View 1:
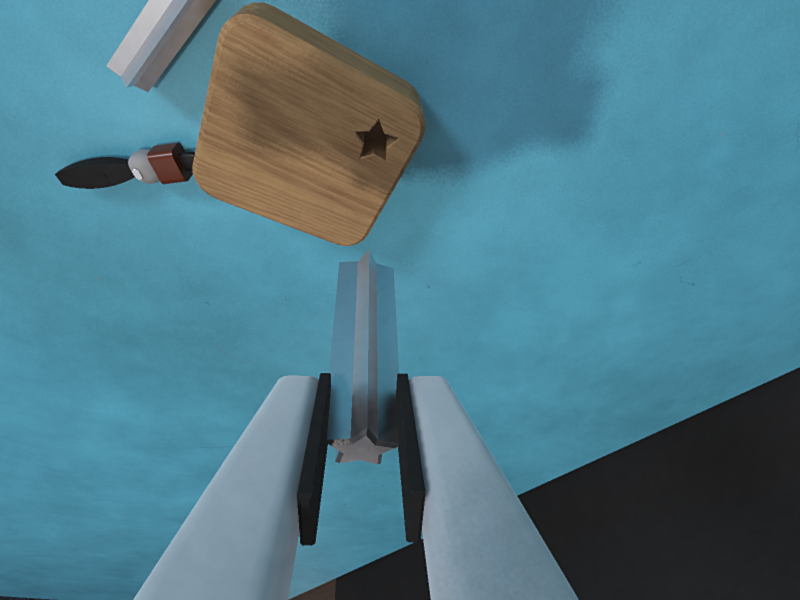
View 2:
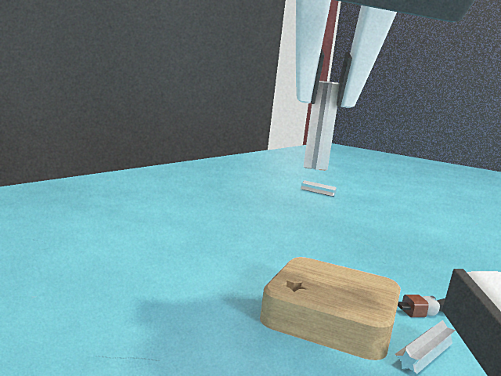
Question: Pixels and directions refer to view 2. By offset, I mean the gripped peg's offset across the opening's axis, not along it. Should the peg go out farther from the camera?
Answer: No
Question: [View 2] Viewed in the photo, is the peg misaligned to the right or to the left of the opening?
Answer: Right
